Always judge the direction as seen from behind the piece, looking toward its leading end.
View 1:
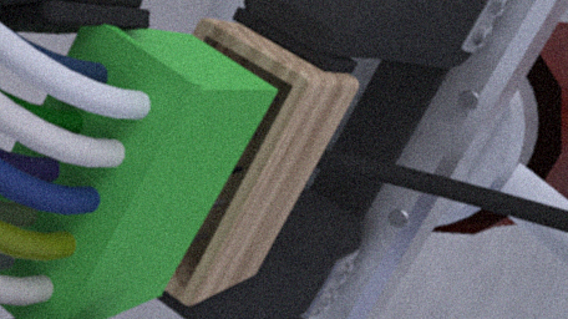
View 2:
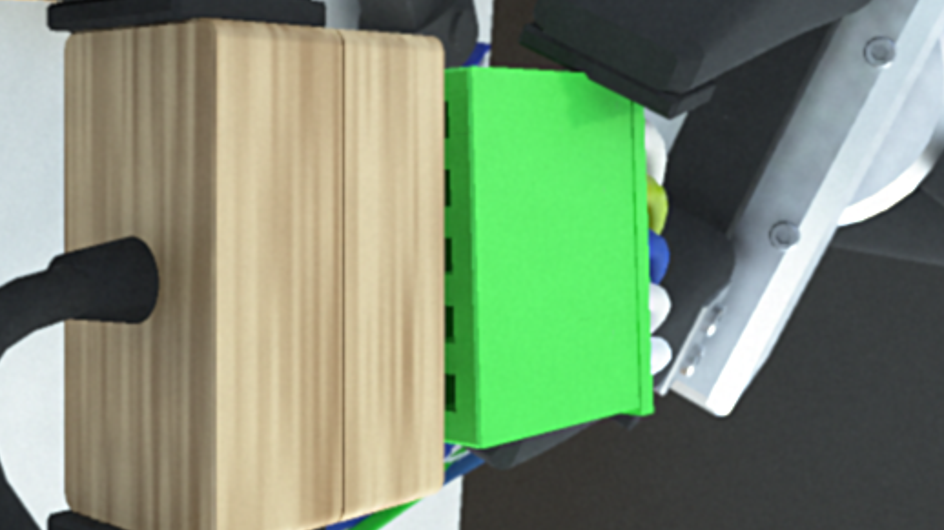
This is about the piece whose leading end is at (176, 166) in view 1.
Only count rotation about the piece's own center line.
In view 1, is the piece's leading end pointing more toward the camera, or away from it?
away

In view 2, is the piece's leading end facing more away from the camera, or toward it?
toward

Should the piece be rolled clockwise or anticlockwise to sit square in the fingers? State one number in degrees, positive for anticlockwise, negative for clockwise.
31
